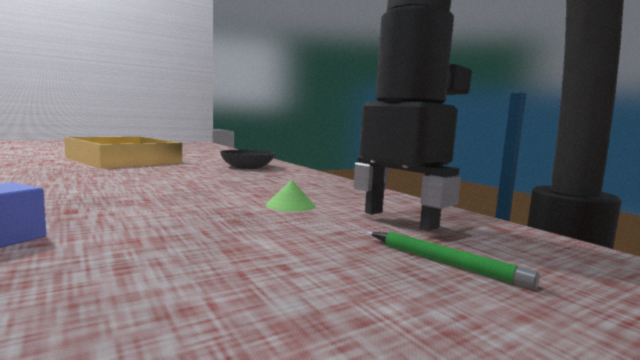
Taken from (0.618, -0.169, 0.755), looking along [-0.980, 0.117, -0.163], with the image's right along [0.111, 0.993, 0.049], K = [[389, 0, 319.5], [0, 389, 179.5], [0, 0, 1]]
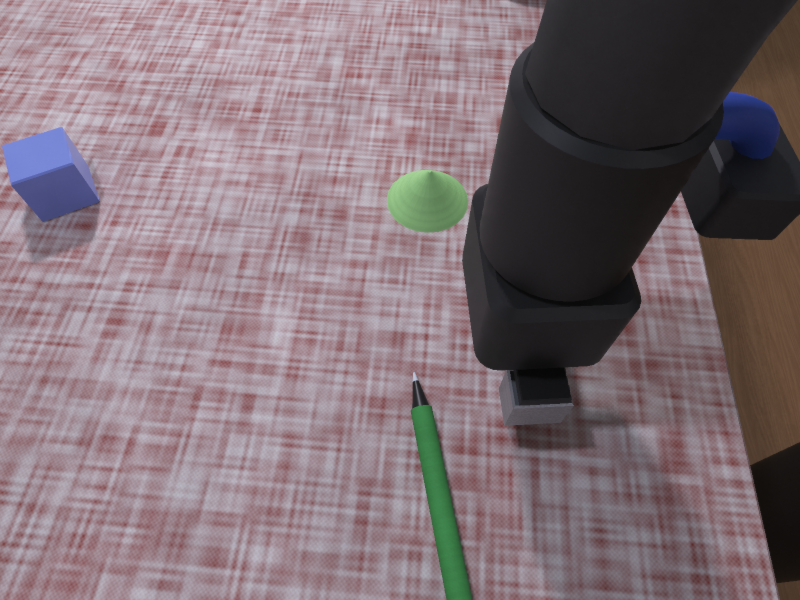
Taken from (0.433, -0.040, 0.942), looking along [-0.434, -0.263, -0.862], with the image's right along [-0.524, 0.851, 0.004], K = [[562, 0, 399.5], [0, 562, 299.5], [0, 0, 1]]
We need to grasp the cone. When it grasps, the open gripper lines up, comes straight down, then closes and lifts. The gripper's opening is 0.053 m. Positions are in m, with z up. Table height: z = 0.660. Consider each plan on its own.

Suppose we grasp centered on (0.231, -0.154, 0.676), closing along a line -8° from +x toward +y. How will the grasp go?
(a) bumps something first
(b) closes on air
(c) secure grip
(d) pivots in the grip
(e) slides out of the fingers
e

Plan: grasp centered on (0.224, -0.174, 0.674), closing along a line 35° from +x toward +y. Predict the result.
The fingers miss it, and close on air.
